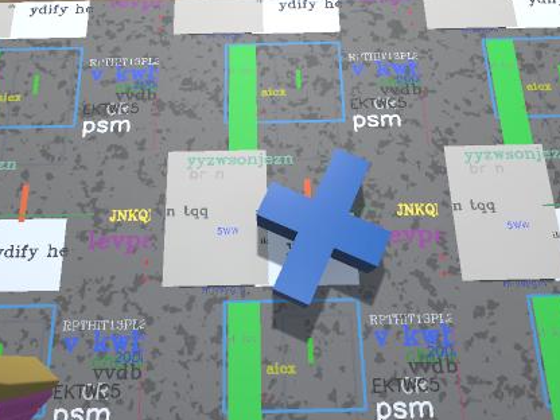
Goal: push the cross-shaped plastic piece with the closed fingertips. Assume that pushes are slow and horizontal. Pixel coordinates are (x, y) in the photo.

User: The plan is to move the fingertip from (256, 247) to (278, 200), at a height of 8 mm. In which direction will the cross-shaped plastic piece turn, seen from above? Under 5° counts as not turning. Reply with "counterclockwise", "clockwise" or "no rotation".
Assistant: clockwise
